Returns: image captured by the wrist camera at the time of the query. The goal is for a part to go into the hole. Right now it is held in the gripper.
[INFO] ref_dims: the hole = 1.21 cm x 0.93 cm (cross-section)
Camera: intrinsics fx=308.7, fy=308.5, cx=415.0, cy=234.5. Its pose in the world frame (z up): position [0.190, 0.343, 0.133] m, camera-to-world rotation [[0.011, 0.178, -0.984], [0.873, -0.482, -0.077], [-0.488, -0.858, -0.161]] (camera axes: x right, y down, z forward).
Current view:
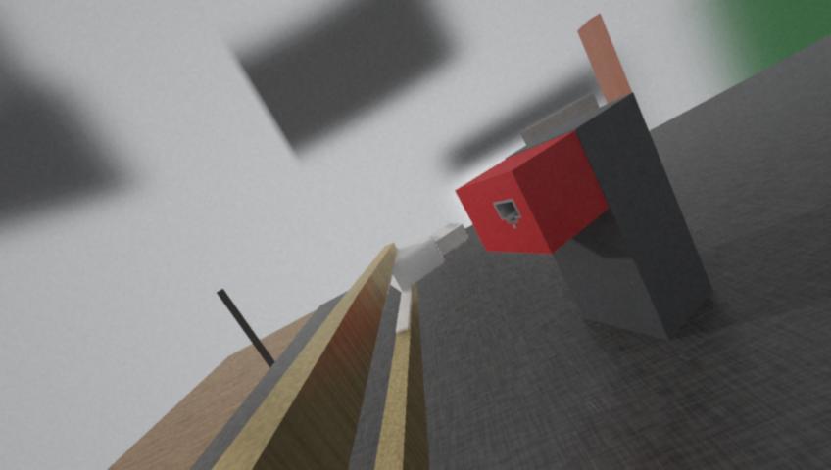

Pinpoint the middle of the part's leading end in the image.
[458, 229]
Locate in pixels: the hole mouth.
[506, 209]
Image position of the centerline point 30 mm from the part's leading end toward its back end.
[401, 267]
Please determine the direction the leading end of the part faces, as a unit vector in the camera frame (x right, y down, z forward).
[0.80, -0.51, 0.30]
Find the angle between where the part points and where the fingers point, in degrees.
62°
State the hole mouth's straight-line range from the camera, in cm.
14.7 cm
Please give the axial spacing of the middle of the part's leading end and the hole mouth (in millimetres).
25.5 mm
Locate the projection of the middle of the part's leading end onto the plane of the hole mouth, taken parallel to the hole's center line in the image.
[501, 201]
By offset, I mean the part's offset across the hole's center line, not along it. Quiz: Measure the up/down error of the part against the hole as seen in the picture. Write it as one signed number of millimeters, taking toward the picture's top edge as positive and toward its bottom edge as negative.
+4.6 mm
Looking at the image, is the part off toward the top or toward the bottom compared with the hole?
It's off toward the top of the image.
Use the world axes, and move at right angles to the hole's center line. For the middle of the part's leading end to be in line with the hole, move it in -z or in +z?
-z
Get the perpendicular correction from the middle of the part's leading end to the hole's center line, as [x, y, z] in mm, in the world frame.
[0.7, 0.3, -4.6]
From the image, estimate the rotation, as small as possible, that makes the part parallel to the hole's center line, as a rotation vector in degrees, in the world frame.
[0, 0, 1]
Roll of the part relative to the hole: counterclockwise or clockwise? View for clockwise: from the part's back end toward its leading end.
Clockwise
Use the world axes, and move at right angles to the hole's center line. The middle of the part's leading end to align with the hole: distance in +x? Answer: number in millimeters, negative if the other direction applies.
0.7
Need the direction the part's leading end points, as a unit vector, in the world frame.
[-0.38, 0.93, 0.00]
